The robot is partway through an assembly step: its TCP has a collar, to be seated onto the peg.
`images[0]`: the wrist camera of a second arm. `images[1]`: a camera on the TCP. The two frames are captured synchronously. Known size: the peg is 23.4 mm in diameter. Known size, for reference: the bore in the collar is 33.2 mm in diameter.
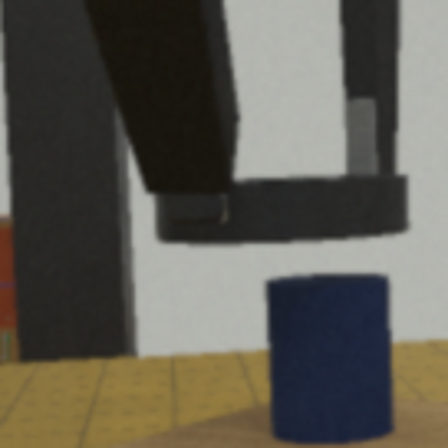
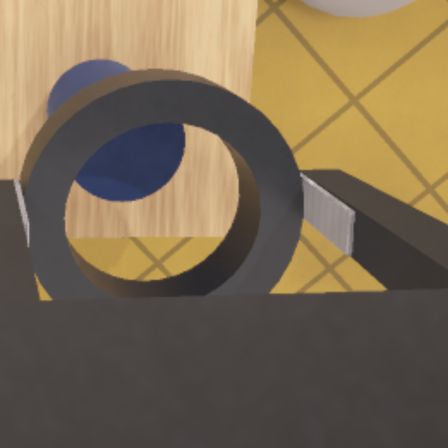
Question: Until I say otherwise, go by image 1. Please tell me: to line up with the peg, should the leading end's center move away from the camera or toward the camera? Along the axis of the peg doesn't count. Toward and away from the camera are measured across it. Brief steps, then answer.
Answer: Image 1: leading end at (283, 235), peg at (327, 278)
Image 2: leading end at (147, 196), peg at (124, 144)
Let g be the gap along the axis, d the offset away from image 1's camera, and s the offset to the right in image 1
s ≈ -7.9 mm
In image 1 it looks 8.6 mm out along the axis: 1.0 g + 0.09 d = 8.6
In image 2 it looks -2.3 mm across the axis (right is positive): -1.0 d = -2.3
Solving: g = 8.4 mm, d = 2.3 mm
Answer: toward

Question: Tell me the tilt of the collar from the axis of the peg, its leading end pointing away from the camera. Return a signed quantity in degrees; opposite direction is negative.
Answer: 0
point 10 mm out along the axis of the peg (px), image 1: (325, 225)
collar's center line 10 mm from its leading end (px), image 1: (281, 182)
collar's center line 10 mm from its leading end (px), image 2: (161, 216)
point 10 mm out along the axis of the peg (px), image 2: (135, 159)
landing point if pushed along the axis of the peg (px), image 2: (137, 182)
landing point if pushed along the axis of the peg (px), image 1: (285, 279)

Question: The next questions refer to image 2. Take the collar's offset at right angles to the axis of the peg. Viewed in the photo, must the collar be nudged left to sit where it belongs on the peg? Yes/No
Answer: Yes

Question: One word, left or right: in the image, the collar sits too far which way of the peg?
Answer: right
